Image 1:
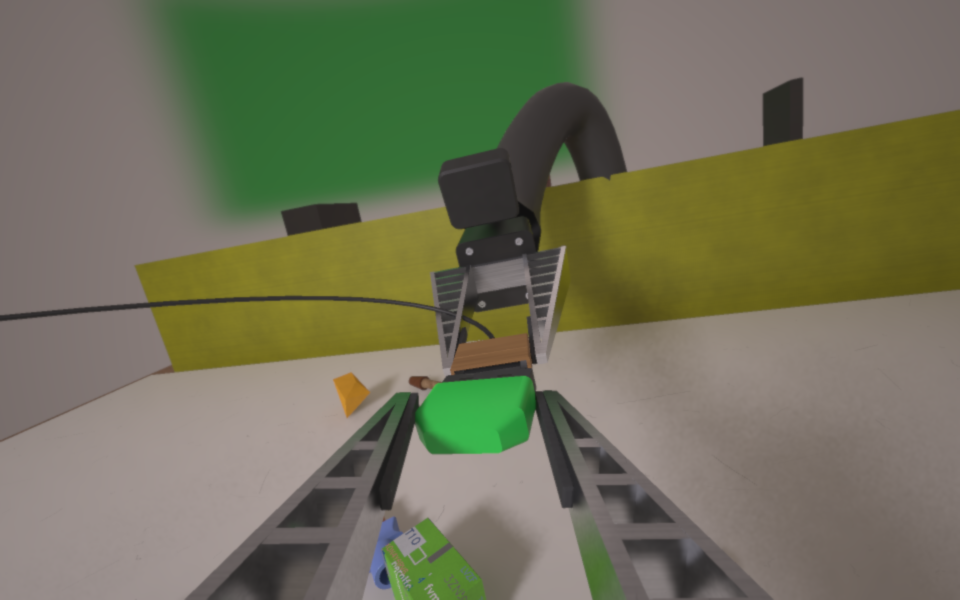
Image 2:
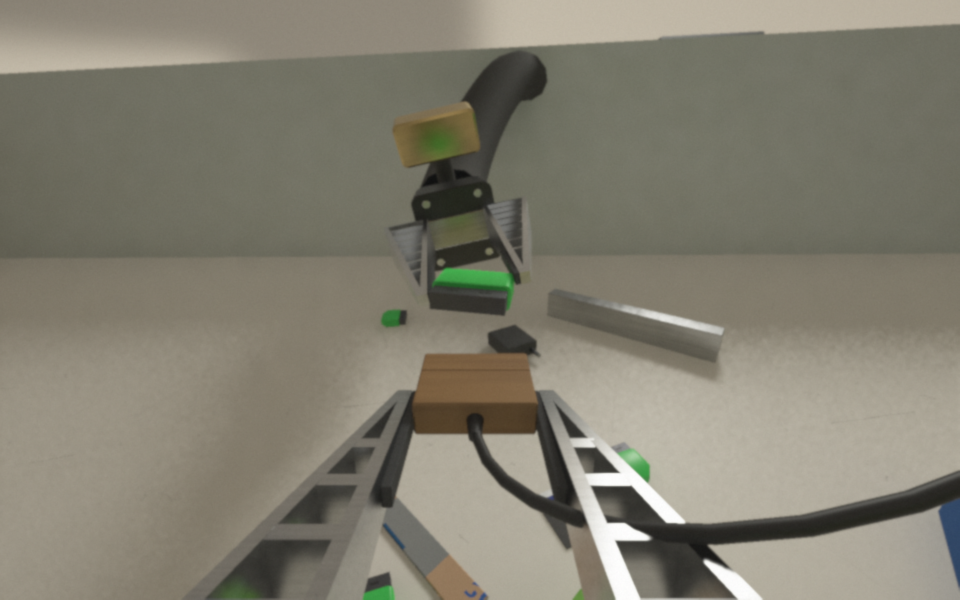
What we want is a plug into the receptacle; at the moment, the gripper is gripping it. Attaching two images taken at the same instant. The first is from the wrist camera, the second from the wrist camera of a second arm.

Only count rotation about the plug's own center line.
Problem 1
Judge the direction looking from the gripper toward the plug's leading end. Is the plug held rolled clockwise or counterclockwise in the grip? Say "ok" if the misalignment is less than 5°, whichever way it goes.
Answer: Counterclockwise
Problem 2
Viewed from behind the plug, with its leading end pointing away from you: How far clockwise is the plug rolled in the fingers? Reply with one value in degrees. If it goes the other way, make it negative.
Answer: -13
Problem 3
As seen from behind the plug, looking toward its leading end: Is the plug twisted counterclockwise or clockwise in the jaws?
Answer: Counterclockwise
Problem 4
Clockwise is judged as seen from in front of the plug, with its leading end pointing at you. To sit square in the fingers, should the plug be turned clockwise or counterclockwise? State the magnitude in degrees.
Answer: 13° counterclockwise
